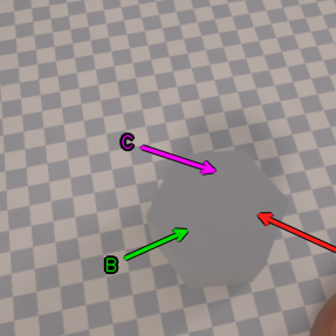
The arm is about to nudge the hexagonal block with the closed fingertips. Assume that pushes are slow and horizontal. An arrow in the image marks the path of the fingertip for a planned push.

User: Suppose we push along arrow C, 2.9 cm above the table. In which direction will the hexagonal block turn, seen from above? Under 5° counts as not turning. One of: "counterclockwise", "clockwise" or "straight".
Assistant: clockwise
